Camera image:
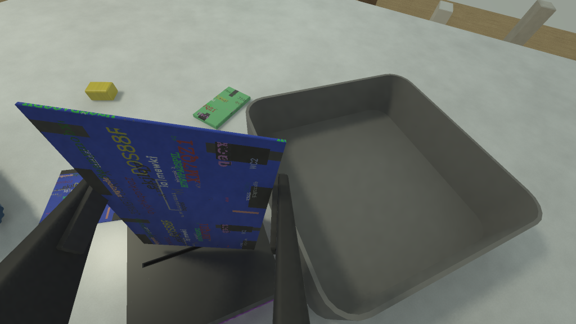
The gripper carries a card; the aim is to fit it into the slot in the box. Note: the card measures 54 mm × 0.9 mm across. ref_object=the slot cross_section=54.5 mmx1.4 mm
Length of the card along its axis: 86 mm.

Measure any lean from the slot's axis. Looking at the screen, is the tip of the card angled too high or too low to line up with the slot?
Too low
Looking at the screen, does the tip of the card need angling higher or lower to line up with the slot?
Higher
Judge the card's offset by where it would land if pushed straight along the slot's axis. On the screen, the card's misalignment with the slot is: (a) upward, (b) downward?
(b) downward
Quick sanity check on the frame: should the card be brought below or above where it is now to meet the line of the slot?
Above
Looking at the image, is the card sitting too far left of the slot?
No
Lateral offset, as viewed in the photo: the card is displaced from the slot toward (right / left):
Right
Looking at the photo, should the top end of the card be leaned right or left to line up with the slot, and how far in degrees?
Left, 7°
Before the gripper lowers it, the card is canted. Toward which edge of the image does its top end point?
Right
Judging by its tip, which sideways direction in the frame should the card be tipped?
Right
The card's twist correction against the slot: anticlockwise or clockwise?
The twist correction is anticlockwise.
